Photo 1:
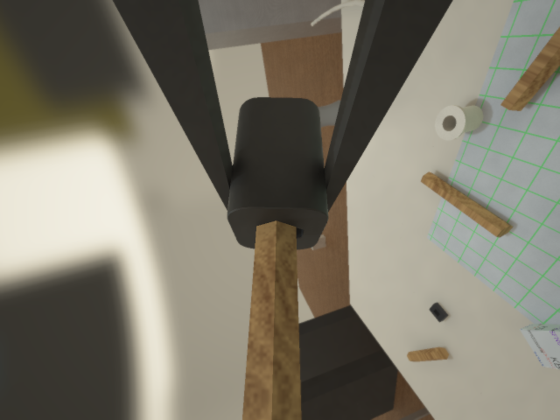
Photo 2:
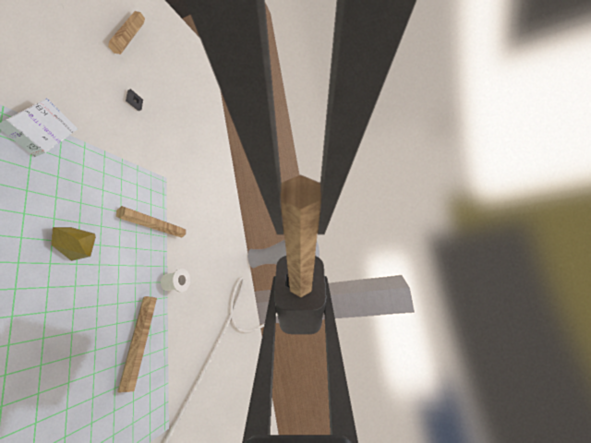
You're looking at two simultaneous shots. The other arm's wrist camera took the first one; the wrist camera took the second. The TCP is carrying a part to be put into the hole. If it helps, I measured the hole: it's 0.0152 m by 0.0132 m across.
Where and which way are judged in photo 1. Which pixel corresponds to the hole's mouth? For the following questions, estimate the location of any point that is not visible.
(283, 233)
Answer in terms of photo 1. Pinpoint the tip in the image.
(276, 232)
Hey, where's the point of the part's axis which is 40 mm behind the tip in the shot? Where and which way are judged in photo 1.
(272, 377)
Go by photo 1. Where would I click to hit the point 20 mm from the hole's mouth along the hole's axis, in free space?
(283, 293)
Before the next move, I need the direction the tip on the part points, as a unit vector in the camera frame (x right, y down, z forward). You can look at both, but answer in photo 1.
[0.01, -0.85, 0.53]
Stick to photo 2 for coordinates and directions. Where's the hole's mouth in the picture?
(296, 280)
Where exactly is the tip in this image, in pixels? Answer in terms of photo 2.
(300, 285)
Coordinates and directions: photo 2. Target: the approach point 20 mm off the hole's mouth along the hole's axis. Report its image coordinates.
(296, 263)
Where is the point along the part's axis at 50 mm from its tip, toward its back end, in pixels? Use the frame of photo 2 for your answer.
(300, 245)
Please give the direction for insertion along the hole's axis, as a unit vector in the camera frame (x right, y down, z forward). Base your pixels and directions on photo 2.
[0.02, 0.64, 0.77]
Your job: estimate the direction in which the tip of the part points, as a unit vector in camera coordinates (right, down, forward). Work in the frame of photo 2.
[0.02, 0.54, 0.84]
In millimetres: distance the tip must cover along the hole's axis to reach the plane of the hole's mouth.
1.0 mm
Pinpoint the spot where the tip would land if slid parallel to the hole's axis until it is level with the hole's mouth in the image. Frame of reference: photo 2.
(300, 286)
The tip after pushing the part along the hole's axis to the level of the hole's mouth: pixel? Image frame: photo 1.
(276, 229)
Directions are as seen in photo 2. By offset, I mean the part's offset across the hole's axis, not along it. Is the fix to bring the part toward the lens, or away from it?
Away from the lens, 4.2 mm.
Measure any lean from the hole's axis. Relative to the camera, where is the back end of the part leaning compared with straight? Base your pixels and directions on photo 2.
Toward the camera
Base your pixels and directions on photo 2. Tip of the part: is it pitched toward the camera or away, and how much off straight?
Away, 7°
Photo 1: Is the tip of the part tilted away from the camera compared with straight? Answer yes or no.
yes
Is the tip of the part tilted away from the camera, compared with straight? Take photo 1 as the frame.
Yes
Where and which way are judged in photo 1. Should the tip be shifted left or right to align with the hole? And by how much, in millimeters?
Right, 2.6 mm
